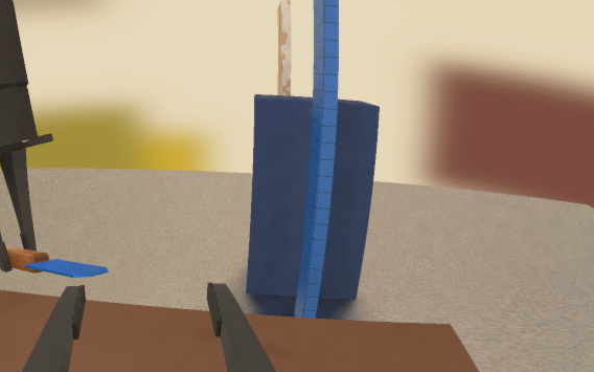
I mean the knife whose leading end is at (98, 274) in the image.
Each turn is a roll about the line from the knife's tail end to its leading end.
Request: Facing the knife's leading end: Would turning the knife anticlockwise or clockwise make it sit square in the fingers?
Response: anticlockwise
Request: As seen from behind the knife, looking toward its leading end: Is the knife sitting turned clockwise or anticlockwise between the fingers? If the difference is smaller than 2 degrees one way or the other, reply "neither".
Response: anticlockwise
